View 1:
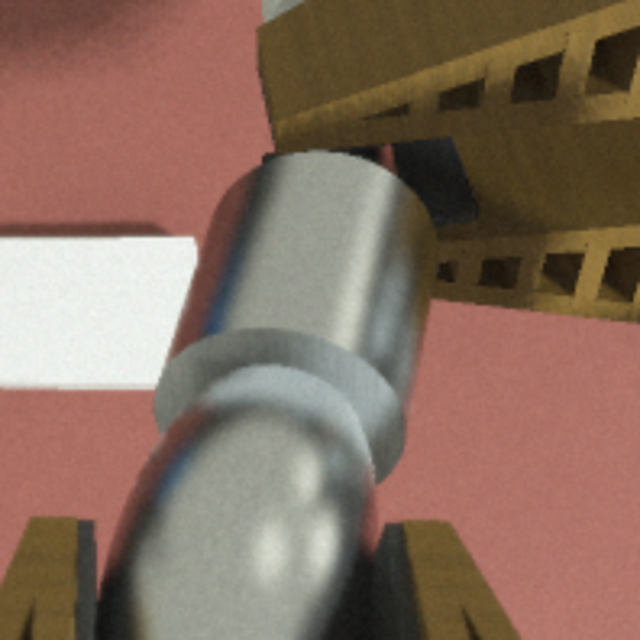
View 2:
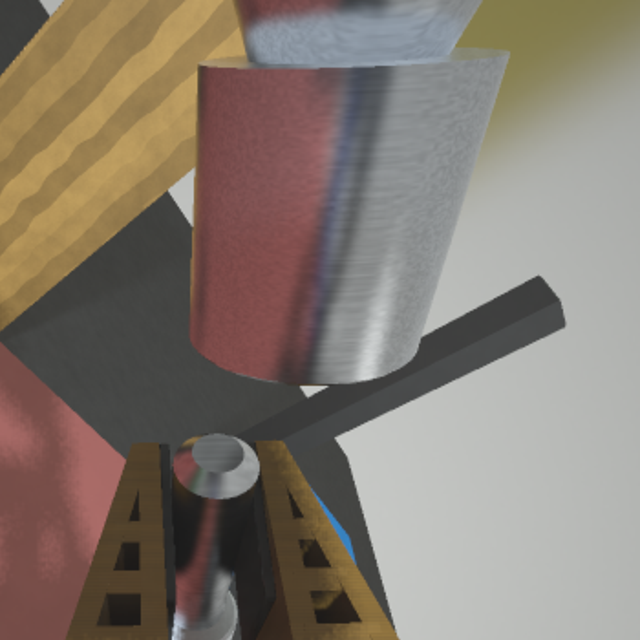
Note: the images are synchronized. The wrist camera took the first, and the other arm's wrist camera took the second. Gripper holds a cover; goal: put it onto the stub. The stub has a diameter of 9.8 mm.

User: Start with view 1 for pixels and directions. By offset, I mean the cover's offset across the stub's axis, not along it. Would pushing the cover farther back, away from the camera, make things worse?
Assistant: No

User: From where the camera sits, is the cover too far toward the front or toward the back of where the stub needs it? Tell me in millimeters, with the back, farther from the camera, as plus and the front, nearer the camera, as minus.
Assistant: -7.9 mm

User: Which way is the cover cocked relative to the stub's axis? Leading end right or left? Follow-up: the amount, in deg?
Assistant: right, 15°

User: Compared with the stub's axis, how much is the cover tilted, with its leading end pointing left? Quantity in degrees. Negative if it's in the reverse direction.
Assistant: -15

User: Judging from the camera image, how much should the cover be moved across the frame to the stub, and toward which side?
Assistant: 4.0 mm toward the right
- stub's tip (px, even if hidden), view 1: (359, 238)
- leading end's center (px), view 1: (319, 257)
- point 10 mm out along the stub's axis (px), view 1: (370, 304)
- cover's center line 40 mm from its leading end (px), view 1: (228, 615)
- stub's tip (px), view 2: (217, 452)
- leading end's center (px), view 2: (298, 335)
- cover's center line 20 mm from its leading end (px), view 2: (342, 73)
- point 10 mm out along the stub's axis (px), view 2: (229, 382)
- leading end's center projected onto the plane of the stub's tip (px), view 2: (277, 417)
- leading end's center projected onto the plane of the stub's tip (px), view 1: (309, 181)
